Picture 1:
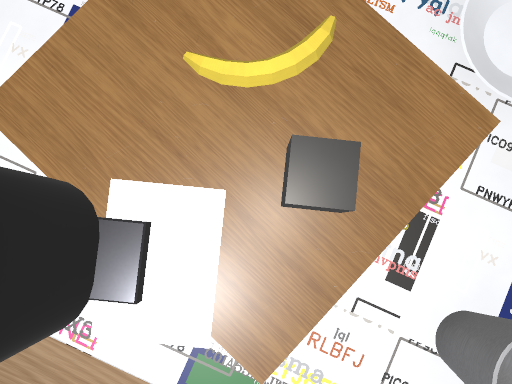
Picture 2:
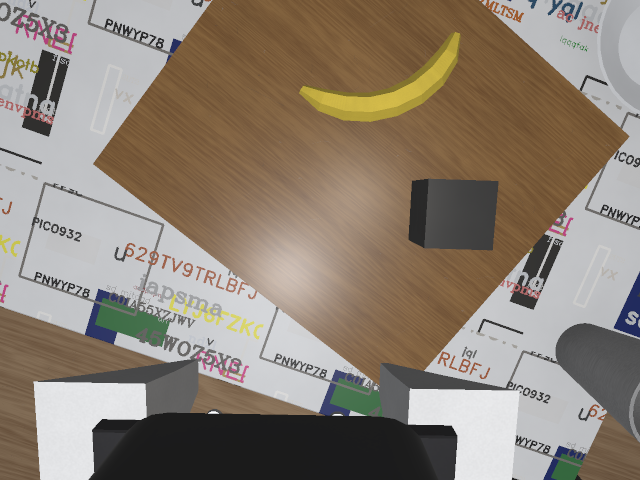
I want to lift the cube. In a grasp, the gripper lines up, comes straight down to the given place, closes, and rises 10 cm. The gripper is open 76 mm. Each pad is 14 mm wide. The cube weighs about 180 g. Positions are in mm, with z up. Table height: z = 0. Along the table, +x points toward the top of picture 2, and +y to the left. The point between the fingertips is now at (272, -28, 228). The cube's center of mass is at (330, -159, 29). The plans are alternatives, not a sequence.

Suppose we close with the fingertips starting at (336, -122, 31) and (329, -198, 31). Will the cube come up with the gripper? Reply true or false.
true

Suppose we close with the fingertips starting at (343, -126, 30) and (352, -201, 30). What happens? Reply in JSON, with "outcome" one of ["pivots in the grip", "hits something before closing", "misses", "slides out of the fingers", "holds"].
{"outcome": "holds"}

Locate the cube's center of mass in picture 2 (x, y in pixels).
(449, 213)
